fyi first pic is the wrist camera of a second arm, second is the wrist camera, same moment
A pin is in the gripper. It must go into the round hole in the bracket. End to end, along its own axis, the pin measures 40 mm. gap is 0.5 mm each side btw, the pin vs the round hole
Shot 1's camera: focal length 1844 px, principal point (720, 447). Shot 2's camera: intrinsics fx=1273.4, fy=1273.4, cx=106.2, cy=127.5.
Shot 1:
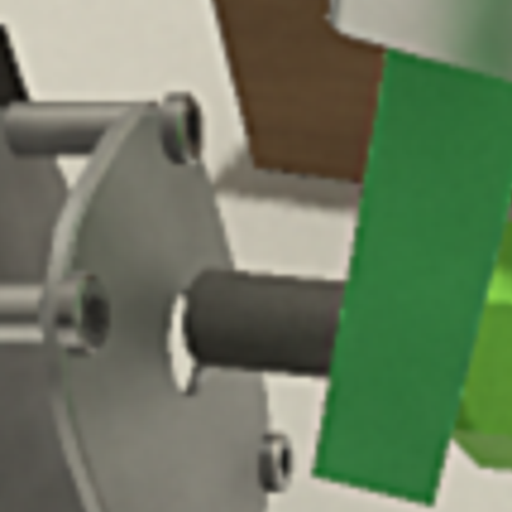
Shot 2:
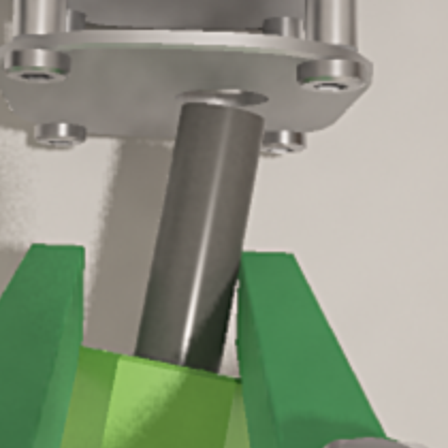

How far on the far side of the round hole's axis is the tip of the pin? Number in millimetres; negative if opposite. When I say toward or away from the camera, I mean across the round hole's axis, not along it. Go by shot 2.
-2.9
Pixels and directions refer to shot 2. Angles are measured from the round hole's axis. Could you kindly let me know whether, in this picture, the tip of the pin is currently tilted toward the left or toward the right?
The tip is tilted toward the right.
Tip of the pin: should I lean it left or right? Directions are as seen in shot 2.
Left.
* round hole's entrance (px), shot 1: (191, 343)
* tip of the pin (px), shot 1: (206, 317)
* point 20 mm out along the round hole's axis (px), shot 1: (403, 343)
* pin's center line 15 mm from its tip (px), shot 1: (360, 332)
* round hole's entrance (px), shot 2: (221, 98)
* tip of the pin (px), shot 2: (223, 113)
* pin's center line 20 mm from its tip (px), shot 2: (187, 304)
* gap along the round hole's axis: 2.2 mm
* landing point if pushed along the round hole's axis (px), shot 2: (224, 93)
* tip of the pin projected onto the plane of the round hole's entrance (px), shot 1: (183, 317)
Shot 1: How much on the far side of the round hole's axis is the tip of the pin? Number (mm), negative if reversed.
-1.8
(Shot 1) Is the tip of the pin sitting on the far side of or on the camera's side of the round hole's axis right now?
camera's side
